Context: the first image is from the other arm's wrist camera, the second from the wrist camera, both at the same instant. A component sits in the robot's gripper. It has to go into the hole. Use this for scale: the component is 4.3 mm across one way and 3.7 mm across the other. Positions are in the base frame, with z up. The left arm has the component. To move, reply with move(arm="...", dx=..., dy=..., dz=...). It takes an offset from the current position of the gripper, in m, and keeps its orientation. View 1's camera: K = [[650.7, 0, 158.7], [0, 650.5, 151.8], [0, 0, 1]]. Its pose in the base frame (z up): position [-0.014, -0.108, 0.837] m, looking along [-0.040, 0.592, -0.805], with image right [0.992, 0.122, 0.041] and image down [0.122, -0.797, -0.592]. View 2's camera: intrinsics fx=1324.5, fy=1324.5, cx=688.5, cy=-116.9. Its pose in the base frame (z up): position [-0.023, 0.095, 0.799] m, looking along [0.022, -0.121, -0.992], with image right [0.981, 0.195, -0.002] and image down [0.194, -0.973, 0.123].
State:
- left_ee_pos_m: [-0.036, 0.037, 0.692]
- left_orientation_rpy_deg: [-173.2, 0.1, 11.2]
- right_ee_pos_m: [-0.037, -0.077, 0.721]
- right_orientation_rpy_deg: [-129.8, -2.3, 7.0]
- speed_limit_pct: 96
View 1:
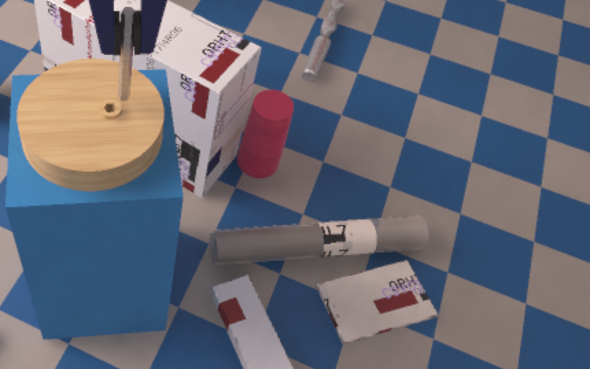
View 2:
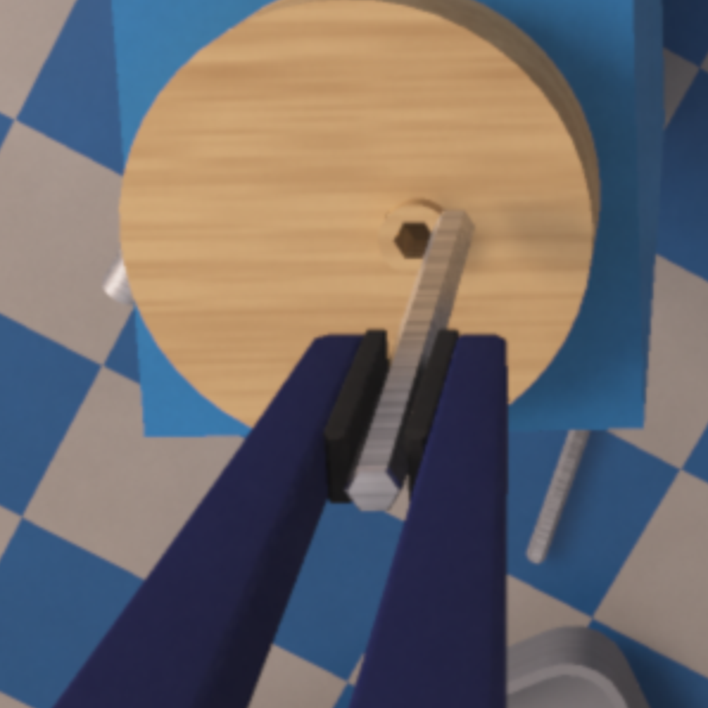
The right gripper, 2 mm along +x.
move(arm="right", dx=0.002, dy=0.000, dz=0.000)
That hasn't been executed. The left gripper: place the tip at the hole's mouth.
move(arm="left", dx=-0.004, dy=-0.004, dz=-0.002)
